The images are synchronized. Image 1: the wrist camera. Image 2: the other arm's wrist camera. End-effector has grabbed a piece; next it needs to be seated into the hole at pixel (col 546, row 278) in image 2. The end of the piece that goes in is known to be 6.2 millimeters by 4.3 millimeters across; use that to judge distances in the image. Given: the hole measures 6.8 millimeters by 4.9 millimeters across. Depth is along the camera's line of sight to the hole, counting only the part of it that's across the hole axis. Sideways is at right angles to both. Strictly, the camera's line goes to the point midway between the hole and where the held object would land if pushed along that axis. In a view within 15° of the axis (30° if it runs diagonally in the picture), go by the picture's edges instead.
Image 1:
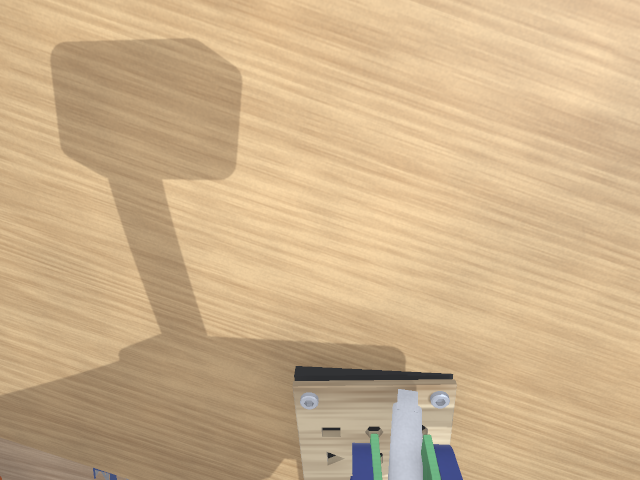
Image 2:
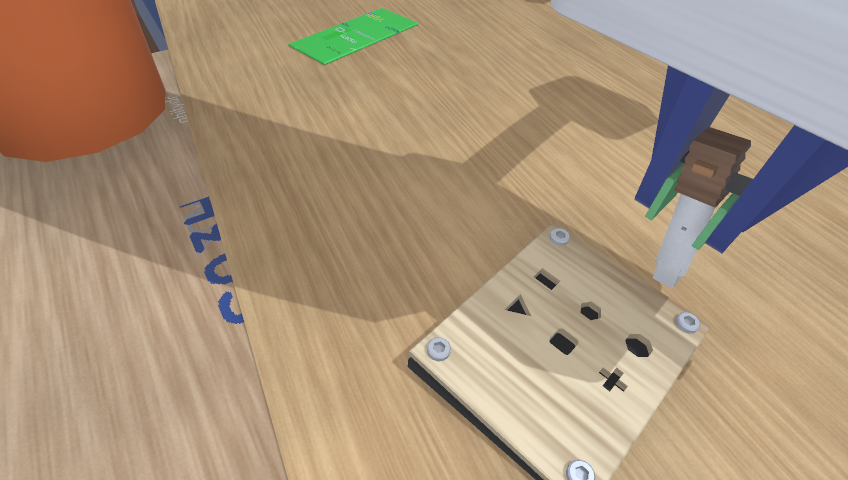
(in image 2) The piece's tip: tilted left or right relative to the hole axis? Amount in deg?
right, 9.7 degrees

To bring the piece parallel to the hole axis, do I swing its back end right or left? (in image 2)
right

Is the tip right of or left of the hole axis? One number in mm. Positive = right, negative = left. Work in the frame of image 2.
29.0

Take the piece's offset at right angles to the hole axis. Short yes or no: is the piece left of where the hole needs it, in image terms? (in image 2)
No

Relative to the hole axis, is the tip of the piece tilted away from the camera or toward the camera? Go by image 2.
toward

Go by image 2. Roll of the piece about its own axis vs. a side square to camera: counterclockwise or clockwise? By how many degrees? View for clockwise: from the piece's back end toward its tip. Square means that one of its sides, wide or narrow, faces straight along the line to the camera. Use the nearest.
clockwise, 12.3 degrees

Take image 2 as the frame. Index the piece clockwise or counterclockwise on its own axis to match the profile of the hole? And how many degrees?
counterclockwise, 1.8 degrees
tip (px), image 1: [407, 394]
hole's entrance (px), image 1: [331, 432]
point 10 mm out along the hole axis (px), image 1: [330, 459]
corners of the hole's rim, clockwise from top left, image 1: [321, 427], [340, 427], [340, 436], [322, 436]
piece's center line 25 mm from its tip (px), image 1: [405, 470]
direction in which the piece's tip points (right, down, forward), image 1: [0.21, -0.39, 0.90]
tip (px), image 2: [665, 279]
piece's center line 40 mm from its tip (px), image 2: [711, 166]
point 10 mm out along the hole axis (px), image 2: [555, 258]
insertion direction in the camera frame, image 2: [-0.07, 0.65, 0.76]
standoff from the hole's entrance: 4.2 mm
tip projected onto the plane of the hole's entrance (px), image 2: [659, 287]
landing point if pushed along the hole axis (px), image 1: [405, 384]
